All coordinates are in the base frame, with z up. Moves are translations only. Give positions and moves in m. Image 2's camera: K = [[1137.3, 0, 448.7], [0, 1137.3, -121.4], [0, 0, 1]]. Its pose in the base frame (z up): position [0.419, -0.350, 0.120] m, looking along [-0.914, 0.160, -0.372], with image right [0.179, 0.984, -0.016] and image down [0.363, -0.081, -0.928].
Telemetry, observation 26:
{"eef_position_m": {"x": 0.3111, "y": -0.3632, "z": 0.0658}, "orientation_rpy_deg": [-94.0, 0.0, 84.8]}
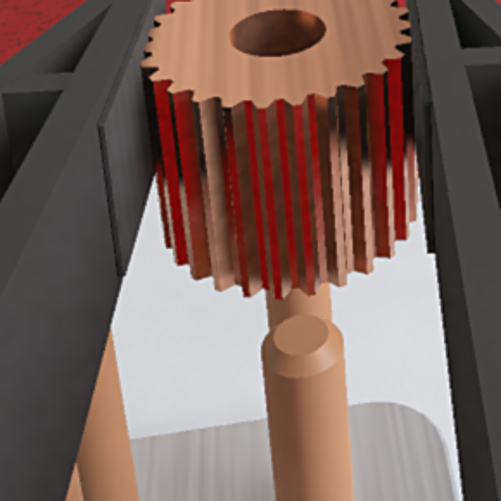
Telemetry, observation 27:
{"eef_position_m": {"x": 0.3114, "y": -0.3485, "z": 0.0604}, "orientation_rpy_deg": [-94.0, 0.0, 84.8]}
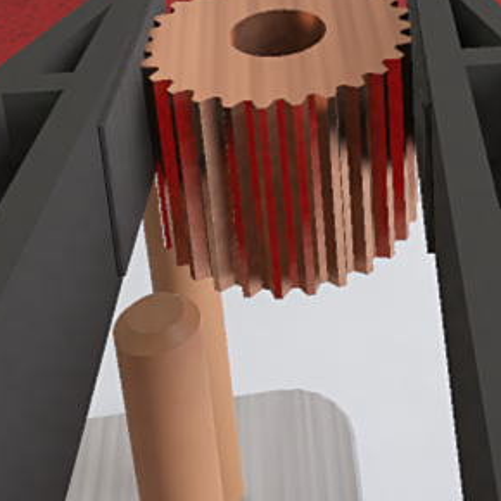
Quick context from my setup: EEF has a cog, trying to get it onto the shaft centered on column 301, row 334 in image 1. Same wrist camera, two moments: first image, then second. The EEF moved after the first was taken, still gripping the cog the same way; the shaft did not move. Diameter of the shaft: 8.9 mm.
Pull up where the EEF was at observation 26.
{"x": 0.3111, "y": -0.3632, "z": 0.0658}
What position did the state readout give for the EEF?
{"x": 0.3114, "y": -0.3485, "z": 0.0604}
